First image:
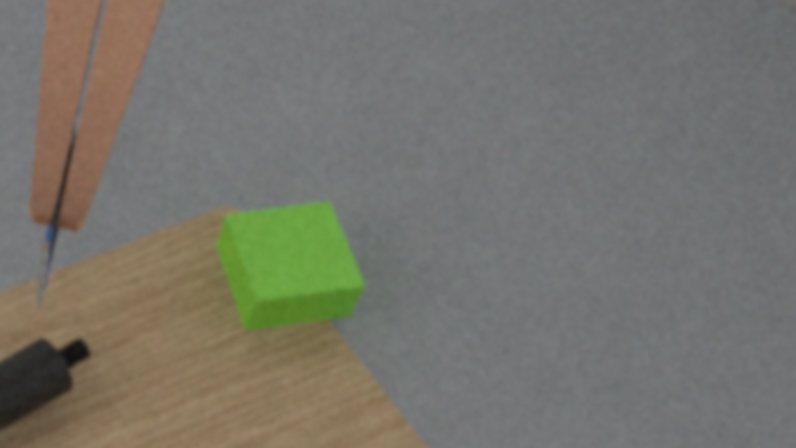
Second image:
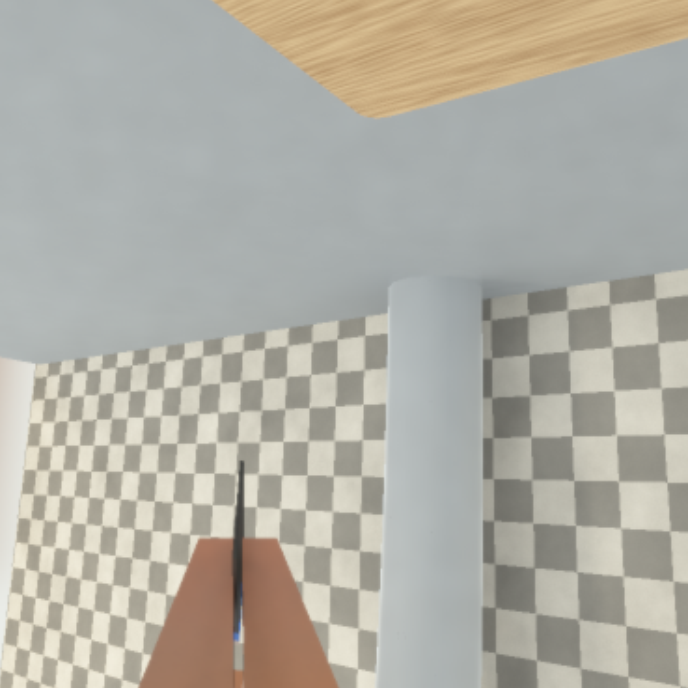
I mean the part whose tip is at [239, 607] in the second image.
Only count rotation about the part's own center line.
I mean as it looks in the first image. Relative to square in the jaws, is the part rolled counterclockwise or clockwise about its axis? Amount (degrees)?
counterclockwise, 5°

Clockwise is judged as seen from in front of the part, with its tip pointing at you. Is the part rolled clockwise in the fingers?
no
